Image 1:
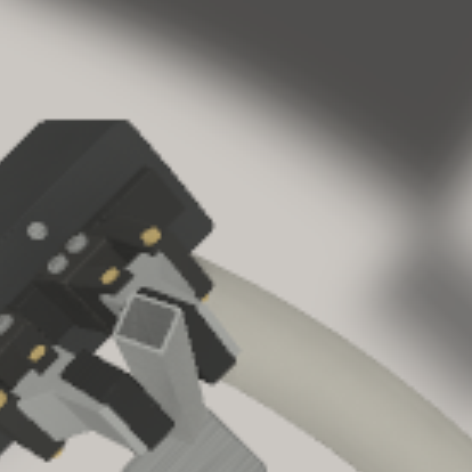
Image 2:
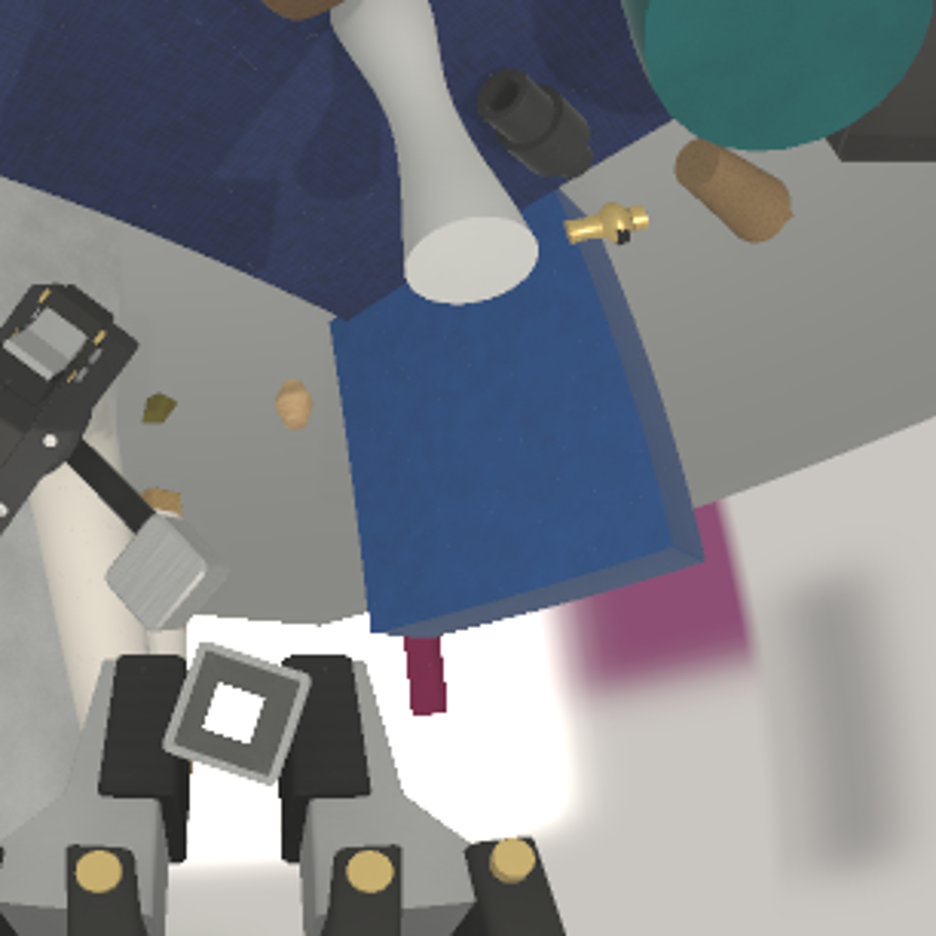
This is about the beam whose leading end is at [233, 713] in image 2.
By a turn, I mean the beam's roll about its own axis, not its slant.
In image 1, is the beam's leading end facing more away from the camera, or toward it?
Toward
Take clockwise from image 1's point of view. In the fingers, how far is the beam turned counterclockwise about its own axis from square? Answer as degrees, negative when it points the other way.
19.0
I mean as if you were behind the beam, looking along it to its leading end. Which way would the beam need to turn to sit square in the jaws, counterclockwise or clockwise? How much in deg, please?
Counterclockwise, 19.0°
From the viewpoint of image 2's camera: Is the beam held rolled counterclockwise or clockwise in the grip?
Clockwise
